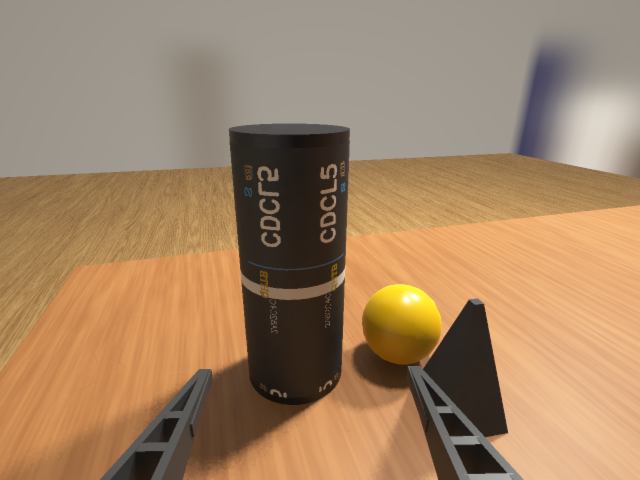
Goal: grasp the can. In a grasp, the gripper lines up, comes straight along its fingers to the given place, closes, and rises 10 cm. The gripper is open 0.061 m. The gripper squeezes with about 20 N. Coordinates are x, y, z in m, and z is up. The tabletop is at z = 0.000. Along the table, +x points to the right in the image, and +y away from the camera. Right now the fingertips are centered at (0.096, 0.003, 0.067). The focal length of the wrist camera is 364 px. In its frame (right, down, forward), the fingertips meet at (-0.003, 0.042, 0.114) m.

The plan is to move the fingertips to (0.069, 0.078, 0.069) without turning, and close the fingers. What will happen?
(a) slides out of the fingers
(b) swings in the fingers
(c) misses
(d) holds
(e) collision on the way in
e

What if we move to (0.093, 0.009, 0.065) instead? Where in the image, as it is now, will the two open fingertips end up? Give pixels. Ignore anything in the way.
(209, 368) and (394, 365)

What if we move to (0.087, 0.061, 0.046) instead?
(230, 322) and (356, 320)

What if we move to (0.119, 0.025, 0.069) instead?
(292, 327) and (456, 325)

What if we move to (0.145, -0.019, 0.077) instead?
(384, 406) and (627, 402)

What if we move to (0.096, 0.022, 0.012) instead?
(238, 446) and (384, 443)

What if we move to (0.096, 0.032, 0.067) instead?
(232, 321) and (390, 319)

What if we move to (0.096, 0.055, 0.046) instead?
(247, 329) and (378, 327)

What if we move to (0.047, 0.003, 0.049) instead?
(69, 416) and (255, 413)
